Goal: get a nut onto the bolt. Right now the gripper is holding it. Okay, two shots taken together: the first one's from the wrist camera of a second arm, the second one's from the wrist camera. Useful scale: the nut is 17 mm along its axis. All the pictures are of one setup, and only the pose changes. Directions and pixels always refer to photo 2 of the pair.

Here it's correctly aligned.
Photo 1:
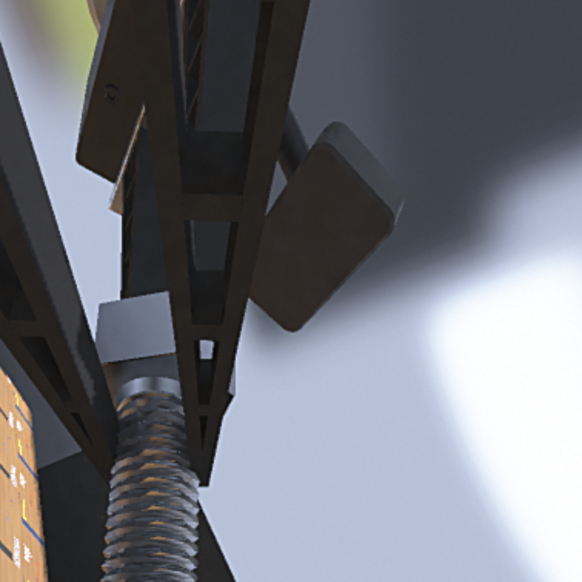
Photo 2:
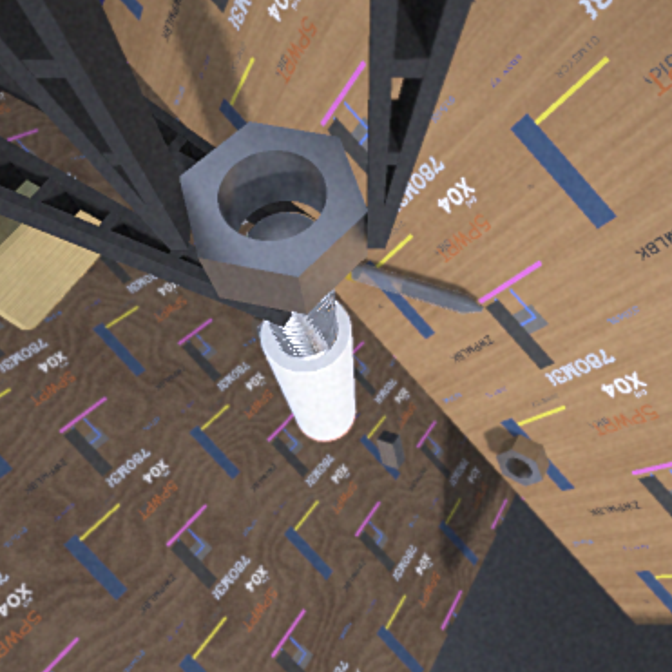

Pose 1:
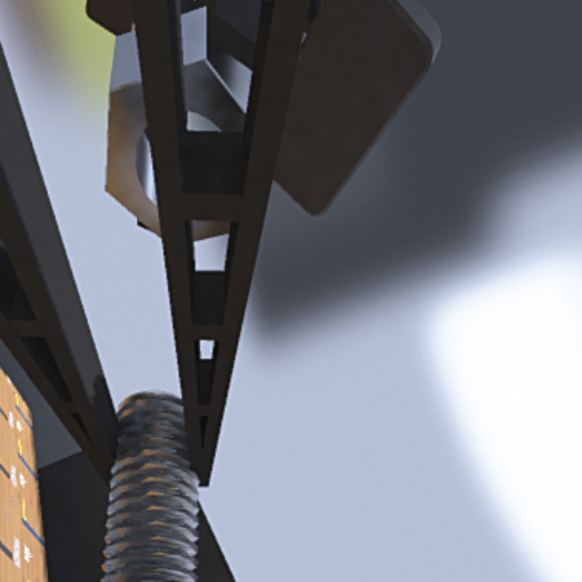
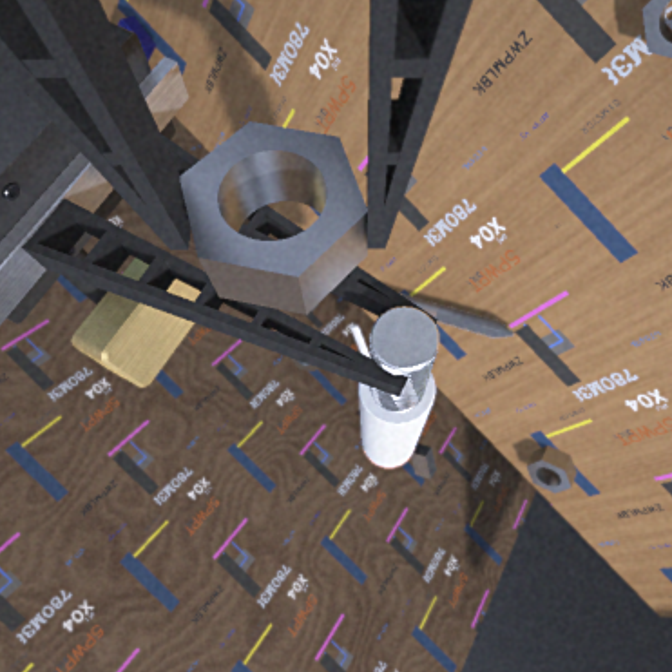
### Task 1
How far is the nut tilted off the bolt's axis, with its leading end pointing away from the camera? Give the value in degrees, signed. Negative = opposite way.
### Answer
0
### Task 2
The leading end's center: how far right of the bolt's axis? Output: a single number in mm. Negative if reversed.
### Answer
-28
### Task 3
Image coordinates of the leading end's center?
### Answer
(283, 240)
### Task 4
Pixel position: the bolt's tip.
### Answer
(405, 337)
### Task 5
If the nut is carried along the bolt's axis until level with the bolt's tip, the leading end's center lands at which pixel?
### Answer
(303, 315)
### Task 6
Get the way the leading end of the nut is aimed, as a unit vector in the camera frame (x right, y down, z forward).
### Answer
[0.00, 0.41, 0.91]

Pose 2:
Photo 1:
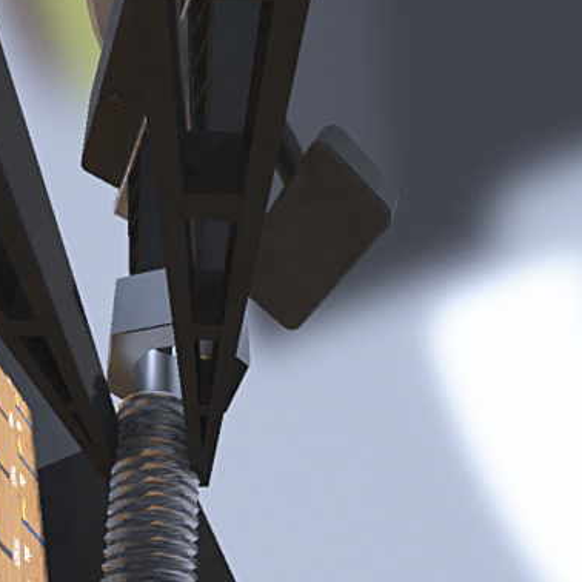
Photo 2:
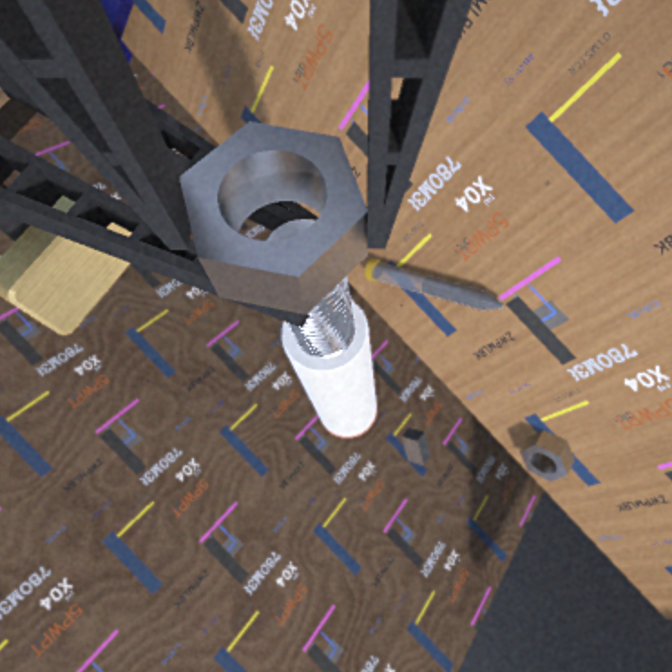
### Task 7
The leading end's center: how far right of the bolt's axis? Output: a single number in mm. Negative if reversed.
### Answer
-3
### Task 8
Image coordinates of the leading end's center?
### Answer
(283, 240)
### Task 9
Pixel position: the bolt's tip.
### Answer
(300, 252)
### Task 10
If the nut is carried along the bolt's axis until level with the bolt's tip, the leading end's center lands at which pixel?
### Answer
(291, 263)
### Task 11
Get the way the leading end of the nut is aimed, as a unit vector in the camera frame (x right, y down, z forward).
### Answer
[0.00, 0.41, 0.91]

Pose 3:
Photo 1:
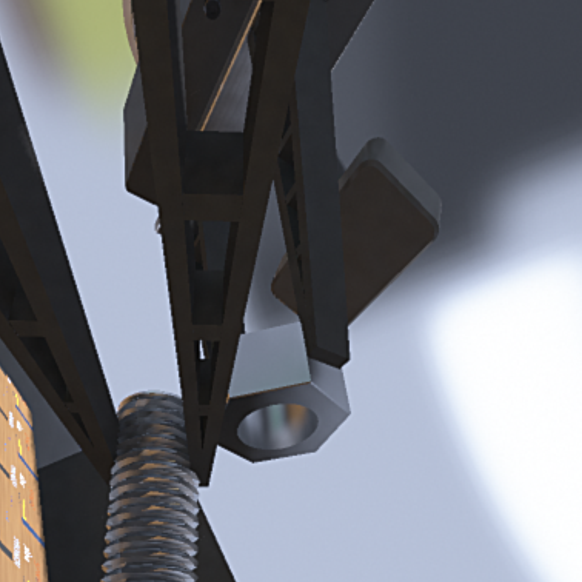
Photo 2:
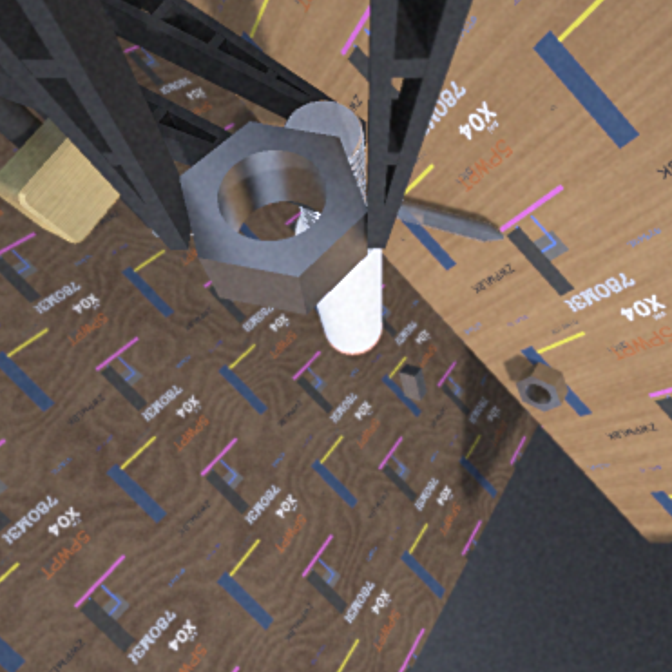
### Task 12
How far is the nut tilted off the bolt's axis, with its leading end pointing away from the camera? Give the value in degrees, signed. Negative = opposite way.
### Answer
-4
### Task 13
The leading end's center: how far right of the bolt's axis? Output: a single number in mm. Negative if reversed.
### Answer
-14
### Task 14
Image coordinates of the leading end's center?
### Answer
(283, 240)
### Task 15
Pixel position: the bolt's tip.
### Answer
(322, 132)
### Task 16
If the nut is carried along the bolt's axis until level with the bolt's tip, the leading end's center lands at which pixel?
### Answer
(285, 244)
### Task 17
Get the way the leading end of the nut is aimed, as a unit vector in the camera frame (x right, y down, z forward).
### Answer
[0.00, 0.41, 0.91]

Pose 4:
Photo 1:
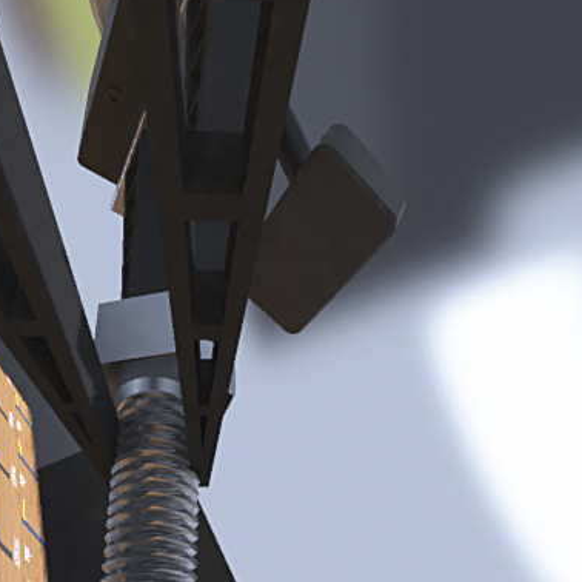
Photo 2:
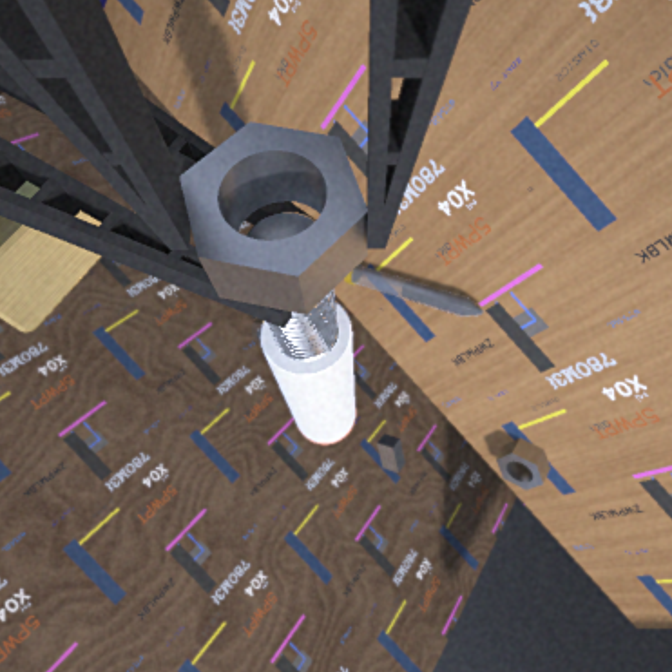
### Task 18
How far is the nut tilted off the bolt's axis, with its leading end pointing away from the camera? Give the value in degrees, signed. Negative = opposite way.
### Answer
0
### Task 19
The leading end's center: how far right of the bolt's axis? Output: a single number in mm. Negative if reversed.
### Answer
0
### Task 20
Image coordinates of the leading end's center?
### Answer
(283, 240)
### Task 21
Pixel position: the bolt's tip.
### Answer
(285, 247)
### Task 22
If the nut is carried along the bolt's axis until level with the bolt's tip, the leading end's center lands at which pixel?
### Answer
(285, 246)
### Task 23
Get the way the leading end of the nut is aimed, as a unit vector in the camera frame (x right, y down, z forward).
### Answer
[-0.01, 0.41, 0.91]

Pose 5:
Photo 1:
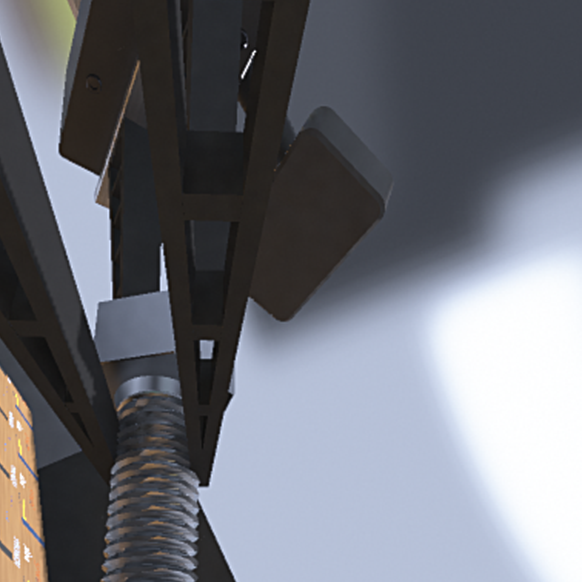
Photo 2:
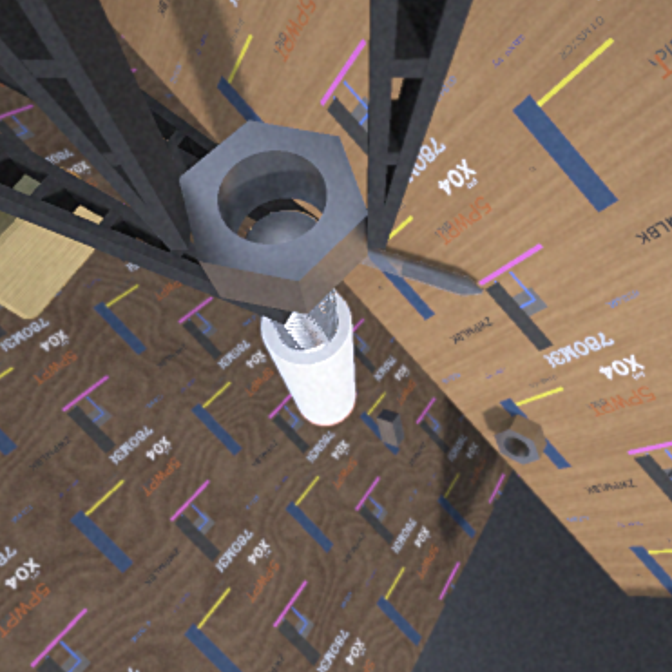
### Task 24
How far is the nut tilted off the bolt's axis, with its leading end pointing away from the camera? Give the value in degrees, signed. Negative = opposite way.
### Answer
0
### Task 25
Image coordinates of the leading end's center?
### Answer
(284, 239)
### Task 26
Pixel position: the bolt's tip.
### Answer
(285, 246)
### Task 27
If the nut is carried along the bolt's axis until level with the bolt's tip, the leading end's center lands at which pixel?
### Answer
(285, 245)
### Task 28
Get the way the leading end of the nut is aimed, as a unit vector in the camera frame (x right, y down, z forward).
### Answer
[0.00, 0.36, 0.93]
